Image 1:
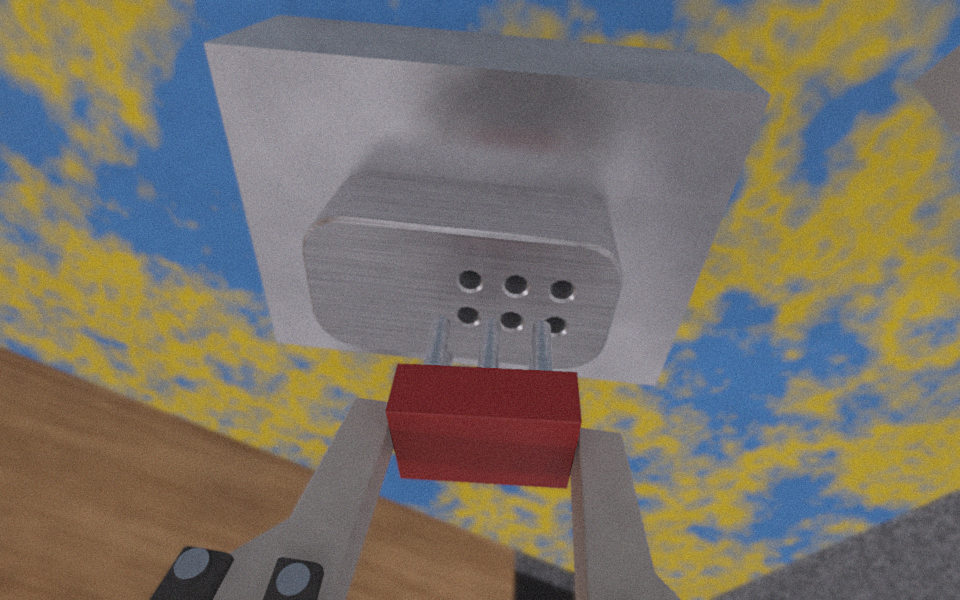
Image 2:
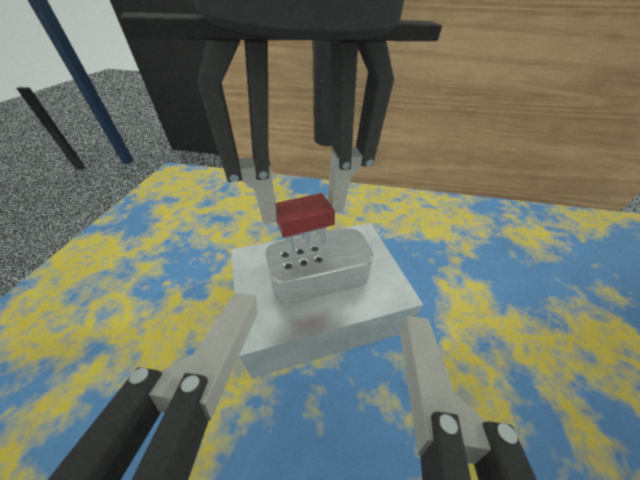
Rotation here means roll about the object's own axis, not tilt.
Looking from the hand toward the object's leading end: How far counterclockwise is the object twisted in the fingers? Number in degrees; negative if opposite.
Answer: 3

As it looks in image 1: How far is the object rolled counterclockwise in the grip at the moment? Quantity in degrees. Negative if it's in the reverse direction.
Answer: 3

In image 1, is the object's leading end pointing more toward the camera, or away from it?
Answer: Away

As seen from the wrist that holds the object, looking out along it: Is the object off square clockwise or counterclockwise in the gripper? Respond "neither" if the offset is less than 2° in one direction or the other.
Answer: Counterclockwise

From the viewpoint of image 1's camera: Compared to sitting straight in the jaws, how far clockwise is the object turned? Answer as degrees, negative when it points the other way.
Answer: -3
